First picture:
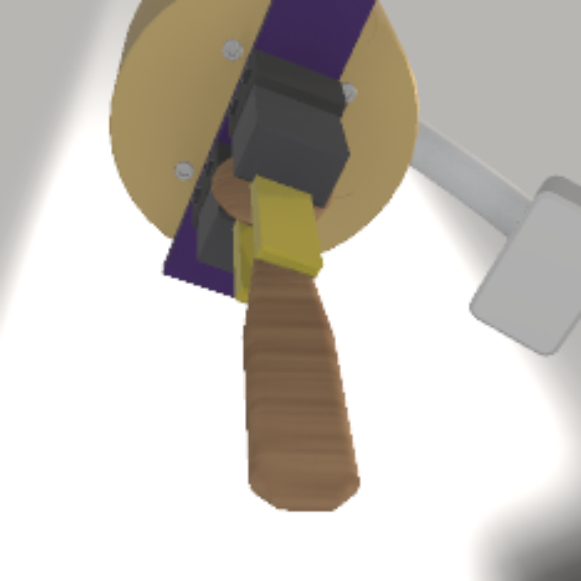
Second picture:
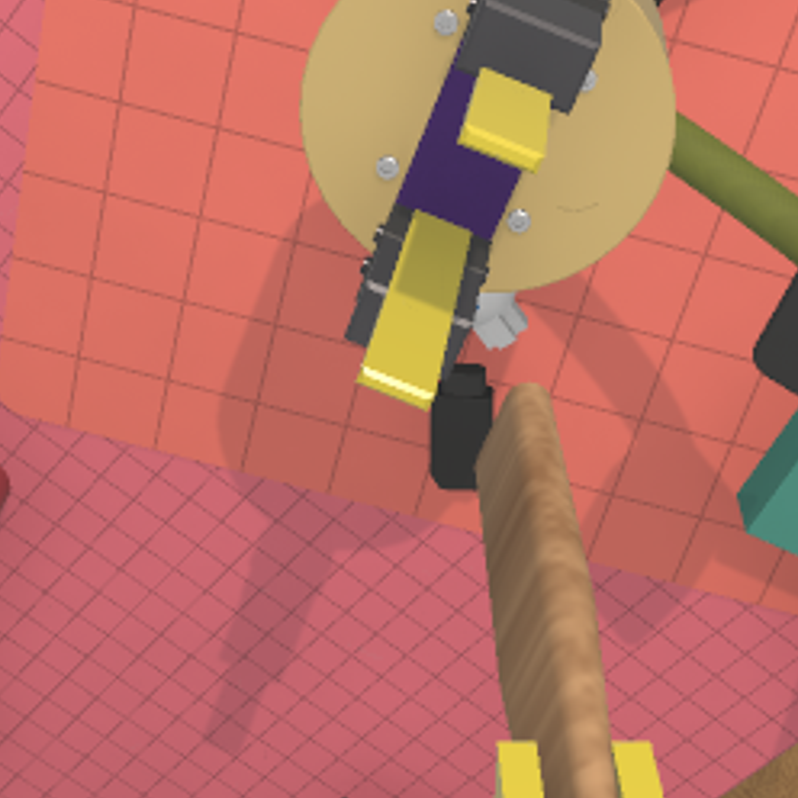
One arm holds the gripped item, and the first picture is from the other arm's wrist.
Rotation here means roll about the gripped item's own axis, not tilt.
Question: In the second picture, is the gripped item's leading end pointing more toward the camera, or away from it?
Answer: away
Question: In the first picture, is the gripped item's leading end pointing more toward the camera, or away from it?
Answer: toward
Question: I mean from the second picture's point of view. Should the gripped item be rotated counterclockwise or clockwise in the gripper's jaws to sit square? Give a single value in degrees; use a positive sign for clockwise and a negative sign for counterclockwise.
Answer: -19
